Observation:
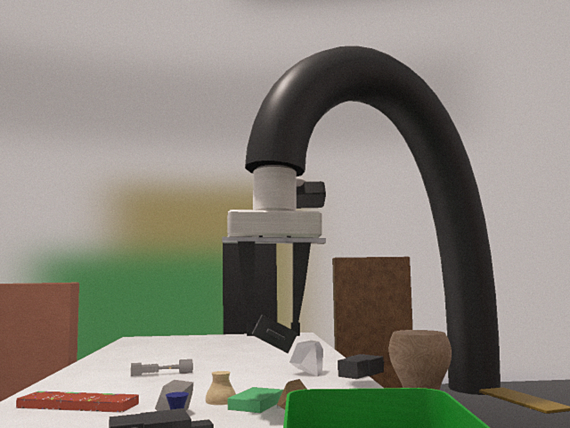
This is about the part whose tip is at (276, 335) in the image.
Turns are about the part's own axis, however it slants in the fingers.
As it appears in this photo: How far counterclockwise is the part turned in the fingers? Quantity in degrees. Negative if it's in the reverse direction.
-26.7
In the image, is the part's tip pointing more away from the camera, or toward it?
Toward
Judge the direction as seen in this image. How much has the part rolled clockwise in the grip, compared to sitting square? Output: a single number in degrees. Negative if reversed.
26.7
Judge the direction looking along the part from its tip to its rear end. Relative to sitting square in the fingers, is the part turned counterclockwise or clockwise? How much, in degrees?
Clockwise, 26.7 degrees
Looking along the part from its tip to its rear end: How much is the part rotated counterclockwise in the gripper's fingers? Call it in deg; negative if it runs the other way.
-26.7
